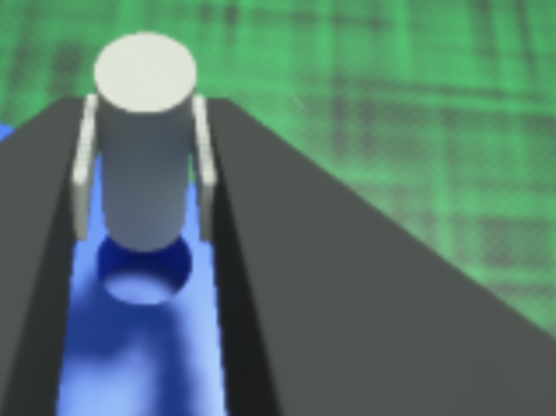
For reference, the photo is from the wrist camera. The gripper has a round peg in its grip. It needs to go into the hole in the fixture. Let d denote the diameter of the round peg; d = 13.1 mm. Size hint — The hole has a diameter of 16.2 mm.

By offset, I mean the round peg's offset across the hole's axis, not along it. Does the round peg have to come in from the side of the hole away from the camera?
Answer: Yes
